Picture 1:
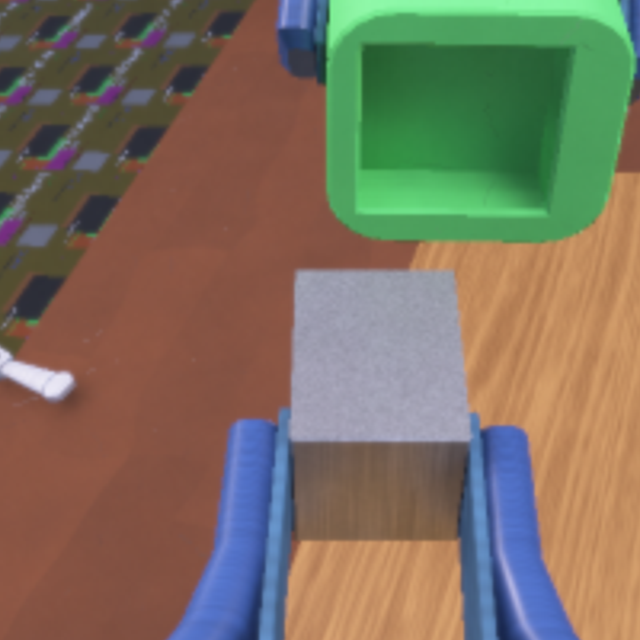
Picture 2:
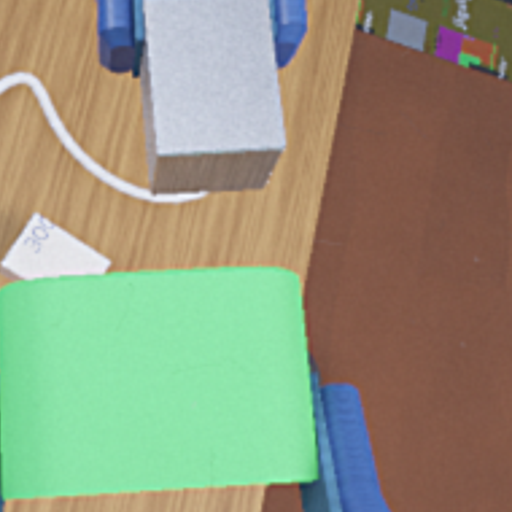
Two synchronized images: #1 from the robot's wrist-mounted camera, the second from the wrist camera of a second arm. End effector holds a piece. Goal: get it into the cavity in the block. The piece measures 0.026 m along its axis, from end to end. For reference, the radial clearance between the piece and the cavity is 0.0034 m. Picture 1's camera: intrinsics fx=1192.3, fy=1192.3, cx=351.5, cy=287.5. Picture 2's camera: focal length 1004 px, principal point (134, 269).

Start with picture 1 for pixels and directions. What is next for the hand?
Move the piece 12 mm right and 12 mm to the near side. Then guide it straight in.

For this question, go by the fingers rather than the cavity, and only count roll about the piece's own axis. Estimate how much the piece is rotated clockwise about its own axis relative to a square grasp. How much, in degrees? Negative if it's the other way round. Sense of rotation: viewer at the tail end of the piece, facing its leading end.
0.0

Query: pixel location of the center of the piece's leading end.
(372, 323)

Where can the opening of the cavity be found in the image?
(459, 134)

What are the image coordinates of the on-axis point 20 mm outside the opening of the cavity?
(469, 233)

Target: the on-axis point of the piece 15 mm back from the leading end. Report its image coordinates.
(375, 417)

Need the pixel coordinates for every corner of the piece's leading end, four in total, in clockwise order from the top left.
(295, 267), (454, 268), (443, 373), (298, 373)

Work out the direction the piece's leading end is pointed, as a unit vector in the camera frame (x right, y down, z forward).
[-0.01, -0.70, 0.72]

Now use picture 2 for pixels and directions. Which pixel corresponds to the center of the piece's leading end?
(214, 174)

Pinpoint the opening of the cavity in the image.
(158, 298)

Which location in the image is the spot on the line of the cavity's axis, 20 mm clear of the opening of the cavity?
(149, 157)

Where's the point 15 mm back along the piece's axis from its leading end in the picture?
(205, 84)

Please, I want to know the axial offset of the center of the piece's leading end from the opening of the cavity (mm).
21 mm

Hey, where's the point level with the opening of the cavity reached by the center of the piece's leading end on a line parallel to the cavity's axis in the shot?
(225, 311)

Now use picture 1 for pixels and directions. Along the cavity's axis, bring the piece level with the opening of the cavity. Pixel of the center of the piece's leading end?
(371, 213)

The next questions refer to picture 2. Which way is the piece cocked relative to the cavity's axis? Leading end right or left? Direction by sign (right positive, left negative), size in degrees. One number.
+1.2
